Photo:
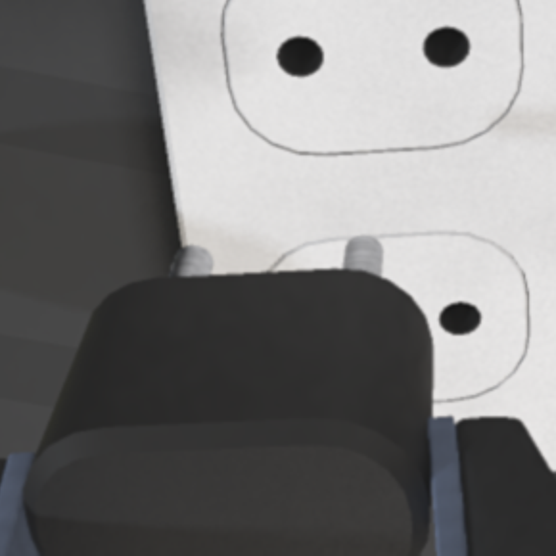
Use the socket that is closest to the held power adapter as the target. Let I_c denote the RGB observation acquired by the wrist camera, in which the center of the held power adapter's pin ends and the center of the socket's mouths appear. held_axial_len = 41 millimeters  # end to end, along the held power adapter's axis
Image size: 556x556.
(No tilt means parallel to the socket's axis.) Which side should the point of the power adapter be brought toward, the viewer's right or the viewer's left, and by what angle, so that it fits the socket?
The viewer's left, 4°
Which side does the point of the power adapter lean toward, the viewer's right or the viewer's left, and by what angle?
The viewer's right, 4°
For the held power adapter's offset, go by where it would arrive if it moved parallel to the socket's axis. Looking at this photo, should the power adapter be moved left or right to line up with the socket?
It should be moved right.
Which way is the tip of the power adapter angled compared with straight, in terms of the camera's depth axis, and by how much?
Away from the camera, 4°
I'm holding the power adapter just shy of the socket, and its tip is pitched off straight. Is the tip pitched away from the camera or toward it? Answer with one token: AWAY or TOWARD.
AWAY
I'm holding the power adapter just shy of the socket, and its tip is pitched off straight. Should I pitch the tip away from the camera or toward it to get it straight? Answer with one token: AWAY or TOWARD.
TOWARD
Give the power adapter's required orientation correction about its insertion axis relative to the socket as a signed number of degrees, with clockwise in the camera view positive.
2°
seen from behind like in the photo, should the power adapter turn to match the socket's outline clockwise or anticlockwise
clockwise
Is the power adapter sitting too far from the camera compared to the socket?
Yes
